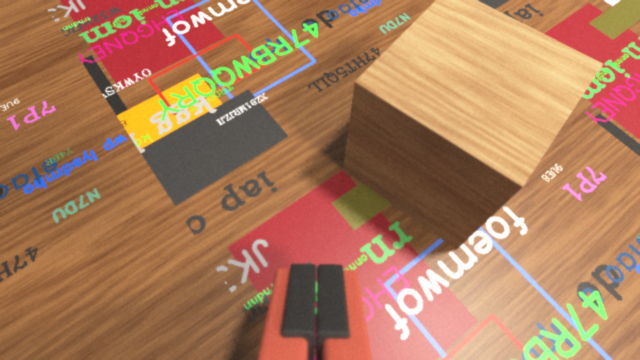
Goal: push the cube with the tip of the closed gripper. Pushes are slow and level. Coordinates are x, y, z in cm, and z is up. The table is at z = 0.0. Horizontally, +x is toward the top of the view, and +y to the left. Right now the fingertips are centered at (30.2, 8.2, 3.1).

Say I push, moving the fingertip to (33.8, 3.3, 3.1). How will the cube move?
It slides, and turns counterclockwise by about 25° (seen from above).

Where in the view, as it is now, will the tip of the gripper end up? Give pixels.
(470, 176)

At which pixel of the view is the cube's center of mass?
(453, 124)

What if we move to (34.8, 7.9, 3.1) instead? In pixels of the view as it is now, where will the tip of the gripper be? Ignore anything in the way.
(327, 147)

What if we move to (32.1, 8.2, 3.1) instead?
(316, 227)
